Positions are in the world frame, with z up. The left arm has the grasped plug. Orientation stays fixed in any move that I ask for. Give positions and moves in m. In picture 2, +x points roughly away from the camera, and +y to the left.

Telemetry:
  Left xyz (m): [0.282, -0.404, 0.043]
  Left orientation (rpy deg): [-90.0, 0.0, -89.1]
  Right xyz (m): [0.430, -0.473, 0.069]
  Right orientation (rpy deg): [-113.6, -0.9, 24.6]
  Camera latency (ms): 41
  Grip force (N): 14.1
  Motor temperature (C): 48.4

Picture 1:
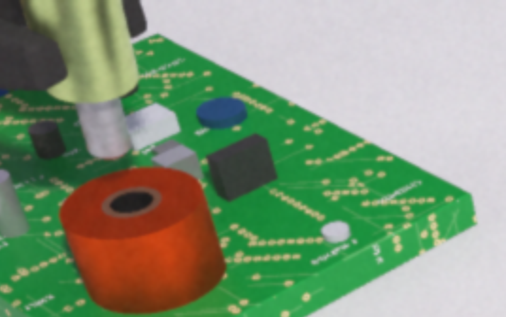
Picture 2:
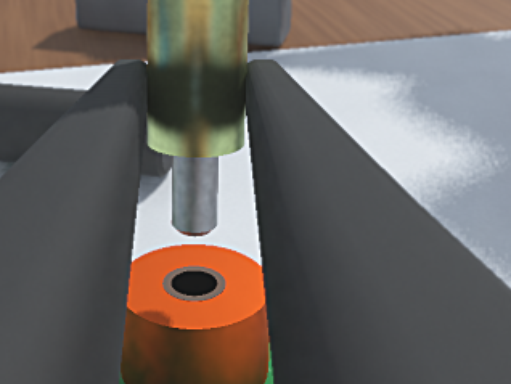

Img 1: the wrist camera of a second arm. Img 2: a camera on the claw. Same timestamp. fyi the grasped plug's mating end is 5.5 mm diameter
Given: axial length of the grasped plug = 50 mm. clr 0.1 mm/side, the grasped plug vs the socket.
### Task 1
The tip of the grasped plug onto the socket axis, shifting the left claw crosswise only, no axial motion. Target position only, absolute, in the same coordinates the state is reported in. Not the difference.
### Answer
[0.283, -0.404, 0.043]

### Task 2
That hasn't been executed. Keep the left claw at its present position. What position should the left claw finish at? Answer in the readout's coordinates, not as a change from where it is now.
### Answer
[0.282, -0.404, 0.043]

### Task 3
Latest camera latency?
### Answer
41 ms
